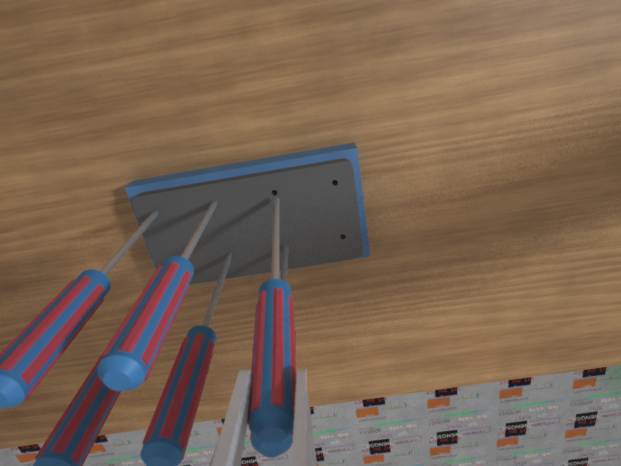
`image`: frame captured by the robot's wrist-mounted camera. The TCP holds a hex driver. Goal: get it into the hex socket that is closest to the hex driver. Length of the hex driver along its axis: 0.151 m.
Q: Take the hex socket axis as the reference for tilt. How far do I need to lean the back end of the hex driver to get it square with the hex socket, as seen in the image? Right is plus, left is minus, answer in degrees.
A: -4°
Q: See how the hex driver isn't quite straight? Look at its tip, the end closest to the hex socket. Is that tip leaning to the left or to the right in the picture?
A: Left
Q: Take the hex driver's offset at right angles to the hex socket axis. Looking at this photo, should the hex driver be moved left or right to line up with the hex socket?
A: It should be moved left.
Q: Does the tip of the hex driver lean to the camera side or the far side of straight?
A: It leans to the camera side, by 6°.
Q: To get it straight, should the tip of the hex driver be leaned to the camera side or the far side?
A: Lean it 6° to the far side.
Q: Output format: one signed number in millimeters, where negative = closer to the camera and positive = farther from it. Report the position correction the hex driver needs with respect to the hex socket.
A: -2
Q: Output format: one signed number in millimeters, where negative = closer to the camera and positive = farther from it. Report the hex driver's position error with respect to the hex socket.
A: 2
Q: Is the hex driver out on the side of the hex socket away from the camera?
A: Yes
